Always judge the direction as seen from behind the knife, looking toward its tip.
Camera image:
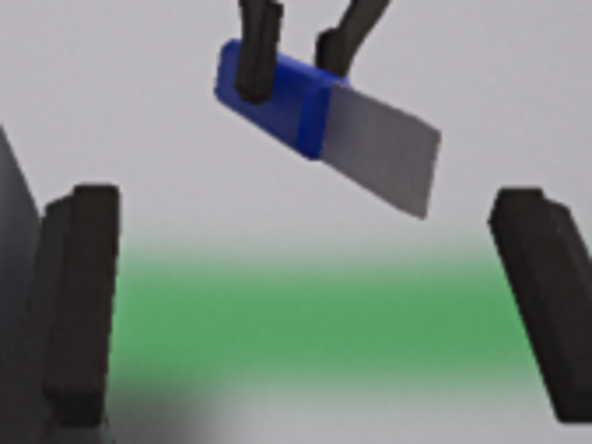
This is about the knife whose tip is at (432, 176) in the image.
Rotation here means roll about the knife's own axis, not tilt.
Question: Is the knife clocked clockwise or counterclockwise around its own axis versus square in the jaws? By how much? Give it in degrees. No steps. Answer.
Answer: Clockwise, 16 degrees
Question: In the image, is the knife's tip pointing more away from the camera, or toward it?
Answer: Toward
